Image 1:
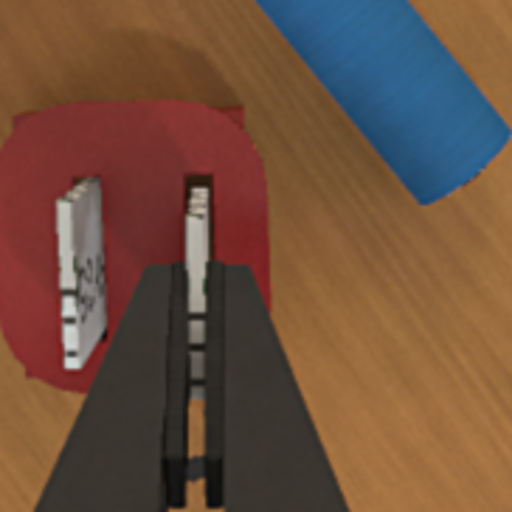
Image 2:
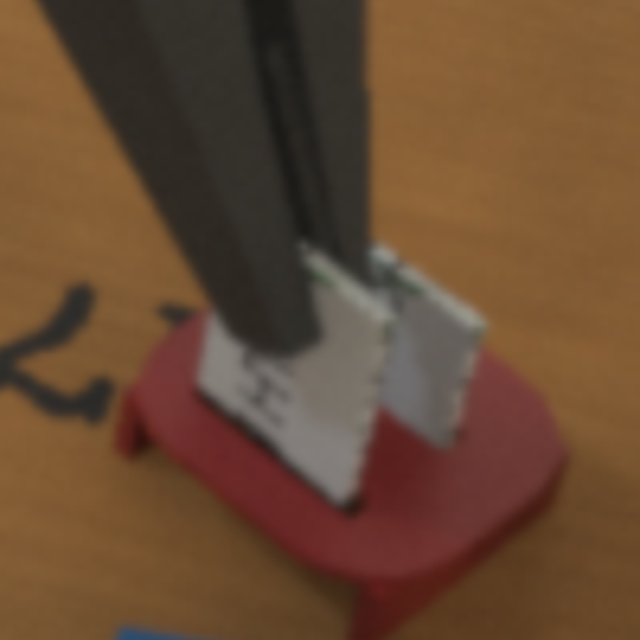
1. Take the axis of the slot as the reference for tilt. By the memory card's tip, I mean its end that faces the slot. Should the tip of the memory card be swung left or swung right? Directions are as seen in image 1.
It should be swung right.

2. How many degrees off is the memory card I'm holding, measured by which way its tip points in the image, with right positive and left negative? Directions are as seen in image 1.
-3°

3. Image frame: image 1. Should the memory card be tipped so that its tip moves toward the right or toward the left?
Its tip should move toward the right.

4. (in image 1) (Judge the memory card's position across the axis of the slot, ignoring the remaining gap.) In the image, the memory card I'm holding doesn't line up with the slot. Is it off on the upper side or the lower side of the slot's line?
lower

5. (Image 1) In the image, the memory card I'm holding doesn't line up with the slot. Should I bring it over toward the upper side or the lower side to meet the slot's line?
upper
